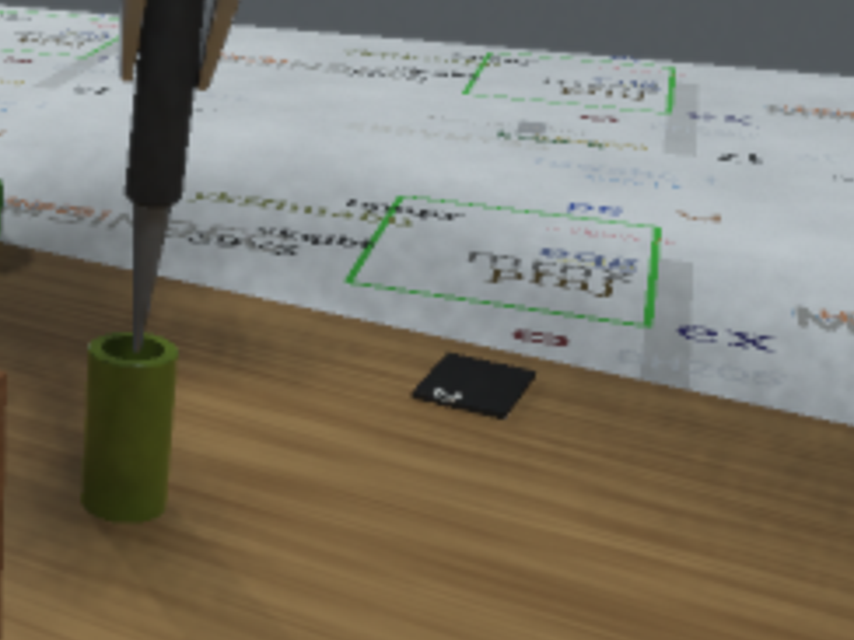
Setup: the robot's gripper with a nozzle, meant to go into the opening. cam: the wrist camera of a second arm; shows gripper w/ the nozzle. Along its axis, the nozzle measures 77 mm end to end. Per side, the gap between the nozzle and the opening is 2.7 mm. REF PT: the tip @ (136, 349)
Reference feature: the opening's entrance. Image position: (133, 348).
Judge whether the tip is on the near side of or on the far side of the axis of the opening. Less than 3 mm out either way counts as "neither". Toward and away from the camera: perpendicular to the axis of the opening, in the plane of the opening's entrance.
Near side

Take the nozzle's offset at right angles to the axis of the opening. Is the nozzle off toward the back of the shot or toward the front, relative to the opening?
Toward the front

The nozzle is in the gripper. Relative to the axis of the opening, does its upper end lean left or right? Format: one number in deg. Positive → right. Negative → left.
2

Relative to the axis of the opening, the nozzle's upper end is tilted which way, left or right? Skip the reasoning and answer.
Right

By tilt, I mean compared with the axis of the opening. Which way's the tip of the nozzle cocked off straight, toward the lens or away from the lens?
Away

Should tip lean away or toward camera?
toward
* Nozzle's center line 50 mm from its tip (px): (160, 122)
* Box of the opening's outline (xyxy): [101, 336, 164, 360]
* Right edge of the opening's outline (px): (164, 349)
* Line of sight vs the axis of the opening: 67°
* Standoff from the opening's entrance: 3.0 mm
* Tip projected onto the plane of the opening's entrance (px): (135, 362)
